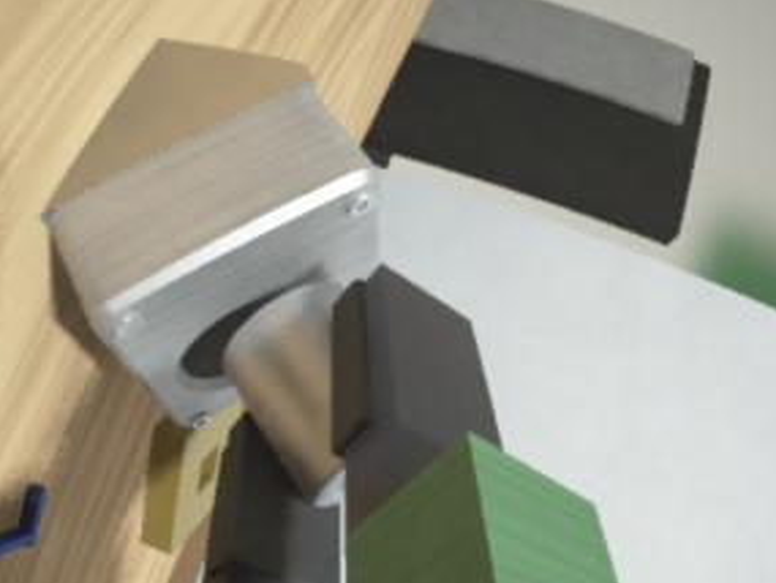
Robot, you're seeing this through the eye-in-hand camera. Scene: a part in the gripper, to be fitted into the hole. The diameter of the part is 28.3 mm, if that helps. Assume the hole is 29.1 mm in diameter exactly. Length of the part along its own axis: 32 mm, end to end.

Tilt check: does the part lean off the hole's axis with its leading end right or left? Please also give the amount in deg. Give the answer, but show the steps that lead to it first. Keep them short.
Leading end at [286, 332]
10 mm back along its center line: [313, 372]
If it were straight, that would be at [311, 373]
The difference has a component of 2.9 px right
At about 5.29 px/mm, that's 2.9 / 5.29 = 0.5 mm
Its tail end leans asin(0.5 / 10) = 3° that way, so its leading end points left
=> left, 3°
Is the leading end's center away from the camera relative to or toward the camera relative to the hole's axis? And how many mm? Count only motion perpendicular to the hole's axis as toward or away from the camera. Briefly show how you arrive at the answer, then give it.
Leading end at [286, 332], hole at [249, 344]
Gap along the axis ≈ 4.9 mm
Pushed straight in, it lands at [274, 313]
Its miss has a component of 14.2 px toward the camera
Scale that way ≈ 2.13 px/mm
Offset = 14.2 / 2.13 = 6.7 mm
=> toward, 6.7 mm
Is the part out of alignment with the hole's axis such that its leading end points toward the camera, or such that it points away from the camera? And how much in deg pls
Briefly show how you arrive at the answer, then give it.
If it were straight, the part would be seen about 66° from end-on
It's seen about 65° from end-on
Its tail end leans 66 - 65 = 1° toward the camera, so its leading end points away from the camera
=> away, 1°
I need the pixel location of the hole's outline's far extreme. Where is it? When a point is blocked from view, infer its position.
[264, 367]
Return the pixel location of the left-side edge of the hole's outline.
[189, 380]
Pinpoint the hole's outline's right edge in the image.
[310, 308]
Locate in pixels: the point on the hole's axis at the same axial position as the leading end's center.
[260, 363]
